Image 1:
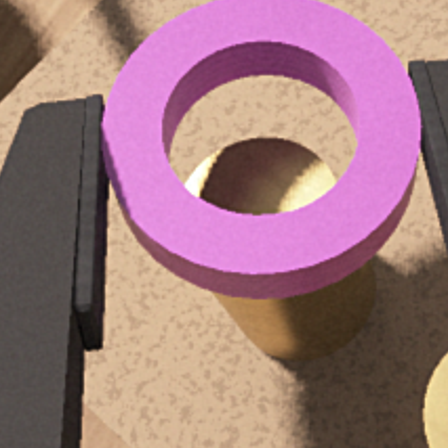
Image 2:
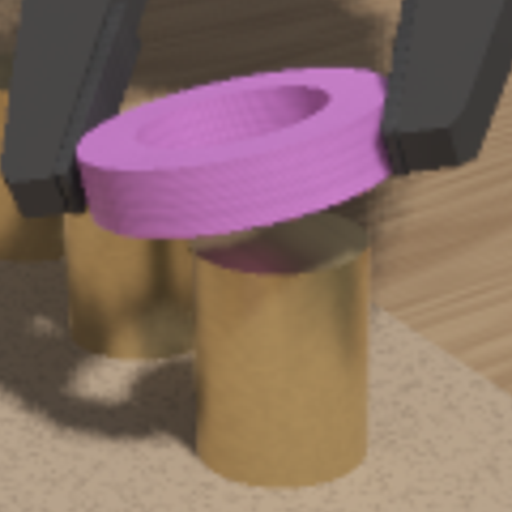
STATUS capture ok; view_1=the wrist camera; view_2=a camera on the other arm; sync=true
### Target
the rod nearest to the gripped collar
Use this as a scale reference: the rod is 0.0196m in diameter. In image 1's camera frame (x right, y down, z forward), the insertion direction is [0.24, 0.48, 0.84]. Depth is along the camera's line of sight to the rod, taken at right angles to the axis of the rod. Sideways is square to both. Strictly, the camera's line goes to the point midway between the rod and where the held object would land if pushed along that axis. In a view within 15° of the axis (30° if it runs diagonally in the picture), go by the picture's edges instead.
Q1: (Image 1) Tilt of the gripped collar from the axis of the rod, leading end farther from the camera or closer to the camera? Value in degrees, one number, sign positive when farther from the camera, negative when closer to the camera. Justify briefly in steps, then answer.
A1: Leading end at (263, 156)
10 mm back along its center line: (259, 113)
If it were straight, that would be at (241, 114)
The difference has a component of 7.1 px closer to the camera
At about 8.05 px/mm, that's 7.1 / 8.05 = 0.9 mm
Its tail end leans asin(0.9 / 10) = 5° that way, so its leading end points farther from the camera
Answer: 5
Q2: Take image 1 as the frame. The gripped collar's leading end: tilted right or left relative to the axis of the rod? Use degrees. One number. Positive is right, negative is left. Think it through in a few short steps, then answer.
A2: Leading end at (263, 156)
10 mm back along its center line: (259, 113)
If it were straight, that would be at (241, 114)
The difference has a component of 16.0 px right
At about 9.54 px/mm, that's 16.0 / 9.54 = 1.7 mm
Its tail end leans asin(1.7 / 10) = 10° that way, so its leading end points left
Answer: -10
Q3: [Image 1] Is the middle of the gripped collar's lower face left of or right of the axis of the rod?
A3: Right
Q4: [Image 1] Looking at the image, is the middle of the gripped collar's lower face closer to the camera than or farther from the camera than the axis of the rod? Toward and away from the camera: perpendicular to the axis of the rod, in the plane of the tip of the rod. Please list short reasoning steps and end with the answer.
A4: Image 1: leading end at (263, 156), rod at (256, 211)
Image 2: leading end at (245, 183), rod at (279, 240)
Let g be the gap along the axis, d the offset away from image 1's camera, and s the offset to the right in image 1
s ≈ 3.8 mm
In image 1 it looks 4.9 mm out along the axis: 0.47 g + 0.88 d - 0.02 s = 4.9
In image 2 it looks 6.1 mm out along the axis: 0.93 g - 0.37 d - 0.05 s = 6.1
Solving: g = 7.4 mm, d = 1.7 mm
Answer: Farther
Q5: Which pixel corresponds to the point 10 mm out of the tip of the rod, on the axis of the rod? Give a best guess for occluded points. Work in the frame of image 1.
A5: (234, 174)
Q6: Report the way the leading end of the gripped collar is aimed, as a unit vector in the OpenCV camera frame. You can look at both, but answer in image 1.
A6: [0.06, 0.49, 0.87]
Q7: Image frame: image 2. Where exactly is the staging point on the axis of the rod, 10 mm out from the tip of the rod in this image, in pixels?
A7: (278, 153)
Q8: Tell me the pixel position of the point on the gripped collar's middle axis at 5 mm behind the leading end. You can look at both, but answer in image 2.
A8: (236, 139)
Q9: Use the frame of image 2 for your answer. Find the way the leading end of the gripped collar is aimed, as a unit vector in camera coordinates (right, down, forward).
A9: [0.22, 0.92, 0.31]
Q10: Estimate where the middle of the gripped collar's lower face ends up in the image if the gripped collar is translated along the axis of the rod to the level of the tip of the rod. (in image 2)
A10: (247, 247)
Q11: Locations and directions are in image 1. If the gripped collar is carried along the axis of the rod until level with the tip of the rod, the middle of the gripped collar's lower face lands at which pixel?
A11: (279, 185)
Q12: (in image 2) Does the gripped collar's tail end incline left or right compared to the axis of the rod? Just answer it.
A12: Left
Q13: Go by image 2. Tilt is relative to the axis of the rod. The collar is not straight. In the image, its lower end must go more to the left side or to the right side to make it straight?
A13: left
